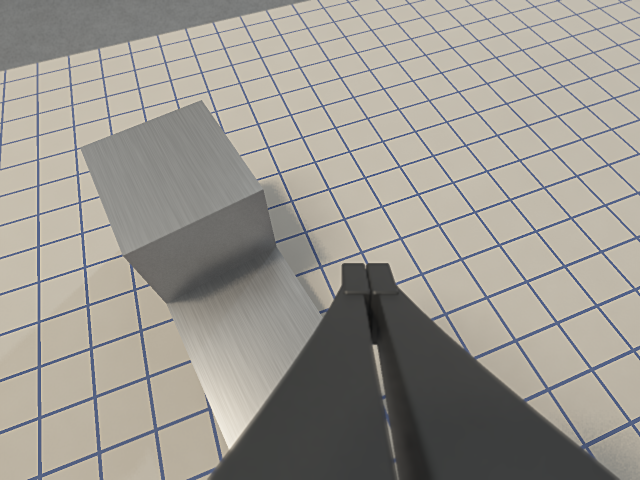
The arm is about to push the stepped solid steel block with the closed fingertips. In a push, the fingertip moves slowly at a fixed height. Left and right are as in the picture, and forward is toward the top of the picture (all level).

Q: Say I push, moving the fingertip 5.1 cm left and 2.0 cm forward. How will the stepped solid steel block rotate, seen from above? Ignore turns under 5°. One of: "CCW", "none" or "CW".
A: none

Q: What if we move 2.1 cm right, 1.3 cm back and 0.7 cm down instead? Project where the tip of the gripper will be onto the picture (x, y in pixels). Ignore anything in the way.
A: (435, 337)

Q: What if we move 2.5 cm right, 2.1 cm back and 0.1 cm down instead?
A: (462, 357)

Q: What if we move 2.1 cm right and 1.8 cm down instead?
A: (422, 308)

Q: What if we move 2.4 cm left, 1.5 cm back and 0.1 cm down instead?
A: (283, 336)
